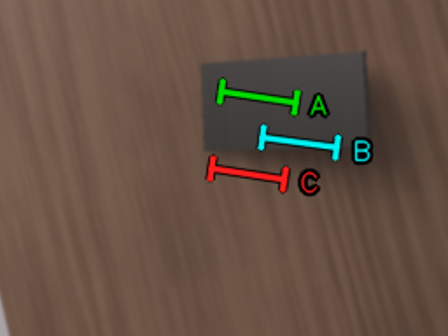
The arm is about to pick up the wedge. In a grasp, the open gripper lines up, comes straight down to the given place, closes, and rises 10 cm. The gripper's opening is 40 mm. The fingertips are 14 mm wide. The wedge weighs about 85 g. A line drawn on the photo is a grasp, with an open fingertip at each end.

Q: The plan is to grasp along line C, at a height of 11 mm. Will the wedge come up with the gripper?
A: No.
